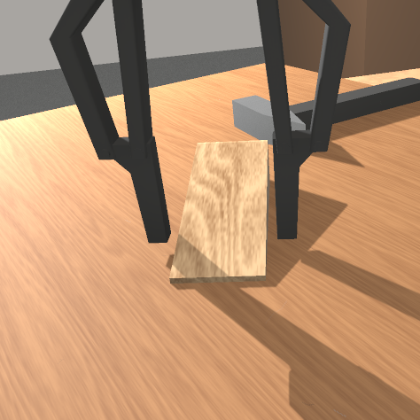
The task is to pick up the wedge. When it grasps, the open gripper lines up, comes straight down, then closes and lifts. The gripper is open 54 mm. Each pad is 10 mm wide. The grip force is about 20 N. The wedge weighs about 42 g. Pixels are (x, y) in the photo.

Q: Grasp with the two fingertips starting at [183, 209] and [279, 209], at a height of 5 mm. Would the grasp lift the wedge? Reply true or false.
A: true
